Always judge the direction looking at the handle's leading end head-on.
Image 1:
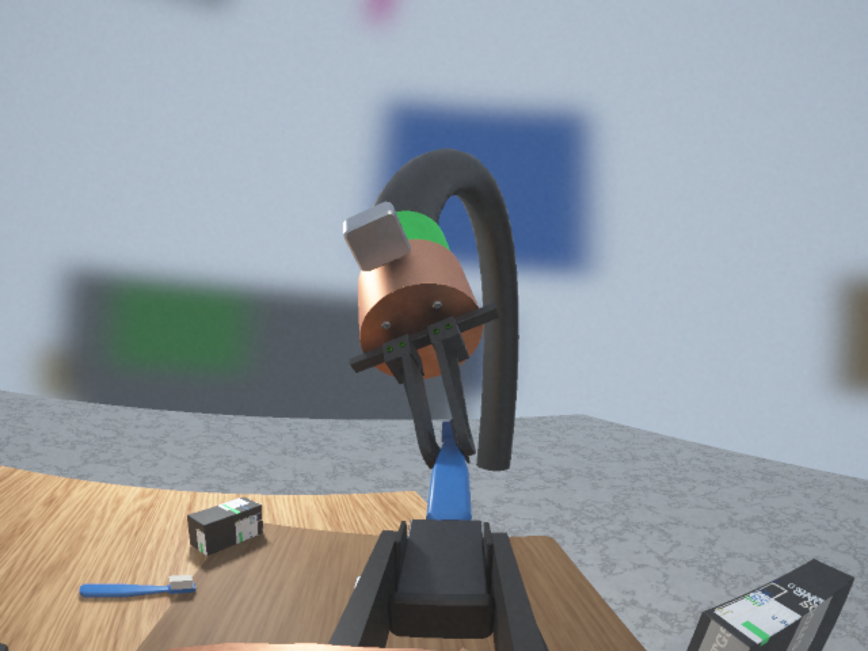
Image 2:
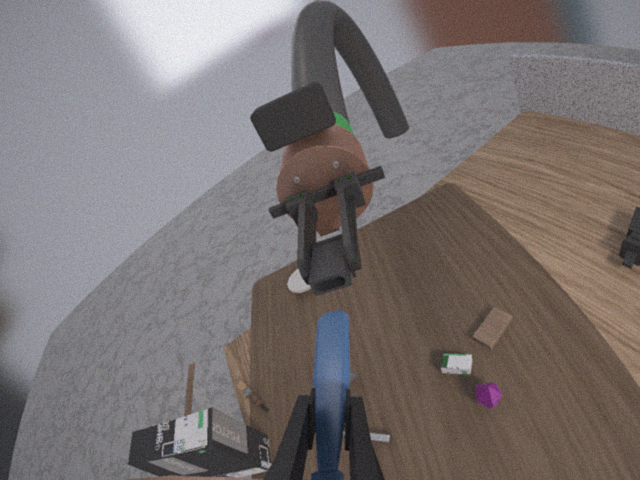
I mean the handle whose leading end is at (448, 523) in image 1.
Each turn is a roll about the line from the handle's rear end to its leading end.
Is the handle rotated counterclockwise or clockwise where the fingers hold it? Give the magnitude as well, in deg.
Clockwise, 19.6°

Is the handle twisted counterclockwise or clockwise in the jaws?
Clockwise

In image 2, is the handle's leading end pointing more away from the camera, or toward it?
Away
